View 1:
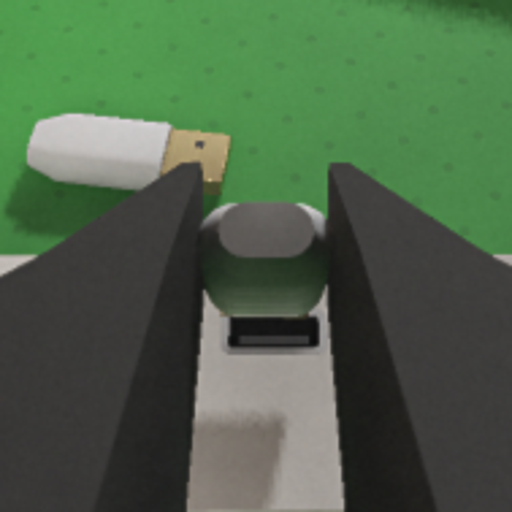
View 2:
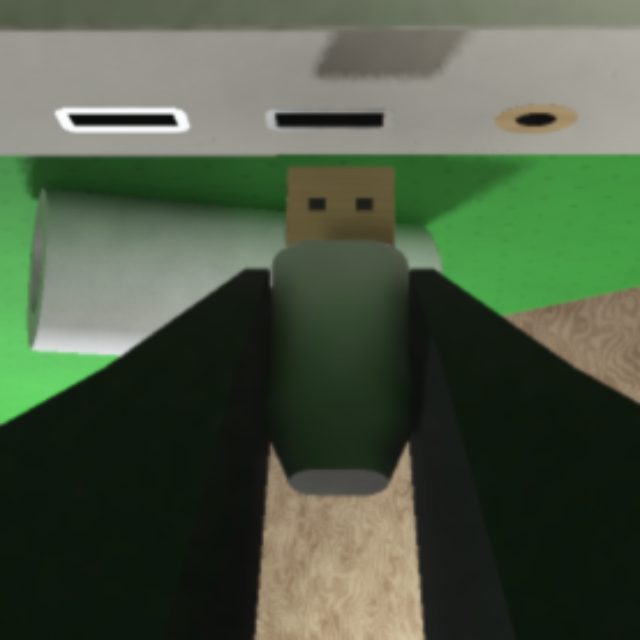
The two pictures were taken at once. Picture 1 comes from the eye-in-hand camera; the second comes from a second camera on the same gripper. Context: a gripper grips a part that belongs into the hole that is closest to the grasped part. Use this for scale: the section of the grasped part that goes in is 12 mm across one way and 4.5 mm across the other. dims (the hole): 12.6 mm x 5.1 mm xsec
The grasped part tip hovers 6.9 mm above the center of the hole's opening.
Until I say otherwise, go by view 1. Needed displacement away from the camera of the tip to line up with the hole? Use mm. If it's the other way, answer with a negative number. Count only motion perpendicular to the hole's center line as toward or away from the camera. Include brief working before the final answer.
View 1: tip at (264, 300), hole at (273, 331)
View 2: tip at (340, 177), hole at (329, 119)
Let g be the gap along the axis, d the offset away from view 1's camera, and s the offset to the right in view 1
s ≈ -1.3 mm
In view 1 it looks 4.0 mm out along the axis: 0.51 g + 0.86 d + 0.01 s = 4.0
In view 2 it looks 6.7 mm out along the axis: 0.94 g + 0.35 d = 6.7
Solving: g = 6.9 mm, d = 0.6 mm
Final answer: -0.6
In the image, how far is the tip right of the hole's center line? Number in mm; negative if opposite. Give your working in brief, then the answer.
Tip at (264, 300), hole at (273, 331)
Gap along the axis ≈ 6.9 mm
Pushed straight in, it lands at (264, 328)
Its miss has a component of 9.5 px left
Scale that way ≈ 7.23 px/mm
Offset = 9.5 / 7.23 = 1.3 mm
Final answer: -1.3
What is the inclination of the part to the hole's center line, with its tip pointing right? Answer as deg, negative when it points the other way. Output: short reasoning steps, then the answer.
Tip at (264, 300)
30 mm back along its center line: (265, 249)
If it were straight, that would be at (264, 158)
The difference has a component of 2.3 px right
At about 8.86 px/mm, that's 2.3 / 8.86 = 0.3 mm
Its rear end leans asin(0.3 / 30) = 1° that way, so its tip points left
Final answer: -1
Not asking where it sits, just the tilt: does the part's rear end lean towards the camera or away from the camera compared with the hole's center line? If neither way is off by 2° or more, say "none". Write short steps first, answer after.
If it were straight, the part would be seen about 32° from end-on
It's seen about 11° from end-on
Its rear end leans 32 - 11 = 21° towards the camera, so its tip points away from the camera
Final answer: Towards
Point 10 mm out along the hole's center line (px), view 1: (274, 291)
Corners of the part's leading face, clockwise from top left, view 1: (219, 284), (308, 284), (309, 318), (219, 317)
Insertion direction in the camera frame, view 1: [0.00, 0.70, 0.71]
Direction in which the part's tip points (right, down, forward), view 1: [-0.01, 0.39, 0.92]
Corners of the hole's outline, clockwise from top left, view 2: (274, 112), (384, 111), (383, 127), (276, 127)
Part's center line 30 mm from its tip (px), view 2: (339, 405)
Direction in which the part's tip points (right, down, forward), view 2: [0.01, -0.82, 0.58]
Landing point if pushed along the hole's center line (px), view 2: (340, 121)
